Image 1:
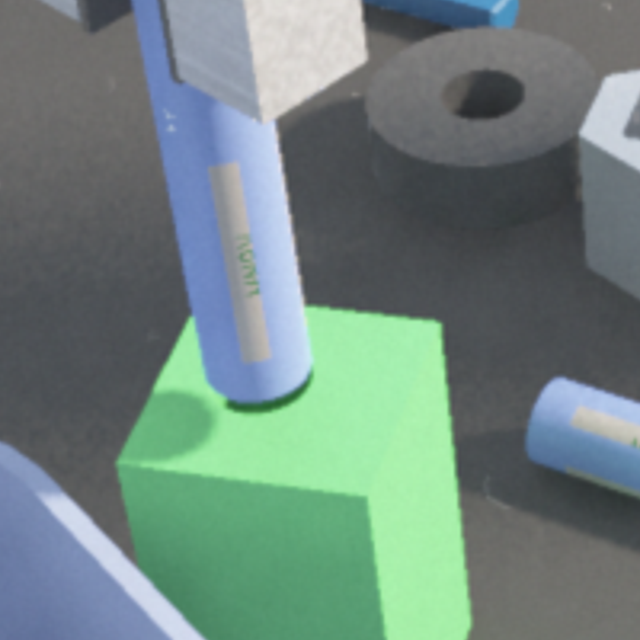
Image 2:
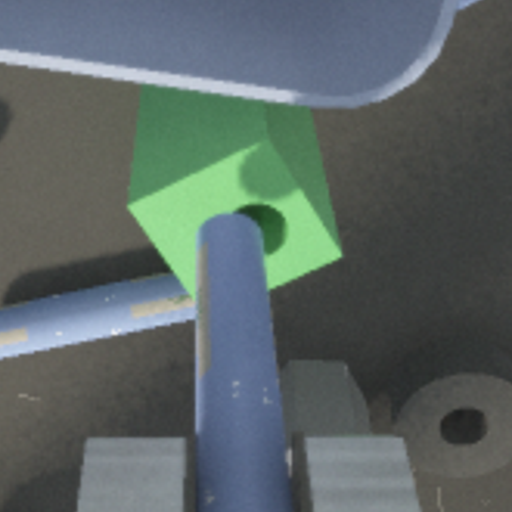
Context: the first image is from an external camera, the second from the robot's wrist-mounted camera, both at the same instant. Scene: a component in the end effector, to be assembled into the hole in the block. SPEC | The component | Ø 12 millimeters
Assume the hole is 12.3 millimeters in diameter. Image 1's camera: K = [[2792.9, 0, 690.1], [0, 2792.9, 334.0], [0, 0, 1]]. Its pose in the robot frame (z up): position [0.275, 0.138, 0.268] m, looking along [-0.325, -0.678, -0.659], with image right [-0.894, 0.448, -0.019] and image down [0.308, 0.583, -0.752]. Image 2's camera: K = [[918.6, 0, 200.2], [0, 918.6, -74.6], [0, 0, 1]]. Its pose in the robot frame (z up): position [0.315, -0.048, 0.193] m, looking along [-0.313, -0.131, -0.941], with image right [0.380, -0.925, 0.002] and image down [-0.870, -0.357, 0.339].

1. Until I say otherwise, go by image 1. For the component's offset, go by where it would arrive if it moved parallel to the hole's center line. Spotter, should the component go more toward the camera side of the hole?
No
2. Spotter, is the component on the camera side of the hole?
Yes
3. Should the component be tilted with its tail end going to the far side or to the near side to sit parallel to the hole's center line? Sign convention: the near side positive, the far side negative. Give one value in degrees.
0
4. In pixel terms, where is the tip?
(257, 365)
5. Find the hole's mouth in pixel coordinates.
(259, 378)
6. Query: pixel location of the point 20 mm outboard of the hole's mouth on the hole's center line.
(238, 244)
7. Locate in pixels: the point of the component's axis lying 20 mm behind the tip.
(233, 226)
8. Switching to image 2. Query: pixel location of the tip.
(228, 241)
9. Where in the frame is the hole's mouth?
(255, 230)
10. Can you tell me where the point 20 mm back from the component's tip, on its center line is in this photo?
(233, 325)
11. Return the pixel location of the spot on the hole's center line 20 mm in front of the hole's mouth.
(262, 310)
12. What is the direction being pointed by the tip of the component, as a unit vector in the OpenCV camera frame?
[-0.01, -0.33, 0.94]
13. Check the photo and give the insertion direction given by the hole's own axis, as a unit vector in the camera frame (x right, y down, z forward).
[0.00, -0.34, 0.94]
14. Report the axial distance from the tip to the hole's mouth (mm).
7.7 mm
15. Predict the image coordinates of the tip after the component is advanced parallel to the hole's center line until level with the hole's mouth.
(227, 213)
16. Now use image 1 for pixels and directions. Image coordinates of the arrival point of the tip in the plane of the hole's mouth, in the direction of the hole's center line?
(265, 415)
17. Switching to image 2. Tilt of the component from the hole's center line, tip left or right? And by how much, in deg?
0 deg
